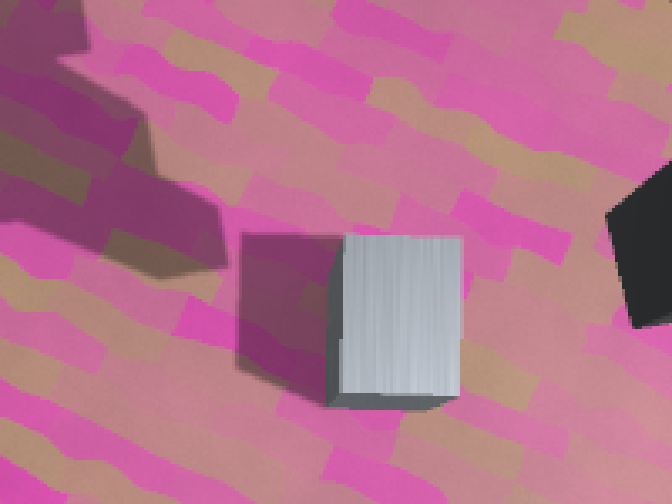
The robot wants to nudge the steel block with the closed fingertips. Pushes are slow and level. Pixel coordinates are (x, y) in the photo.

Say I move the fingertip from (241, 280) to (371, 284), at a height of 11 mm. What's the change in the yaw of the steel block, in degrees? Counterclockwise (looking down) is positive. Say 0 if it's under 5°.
-42
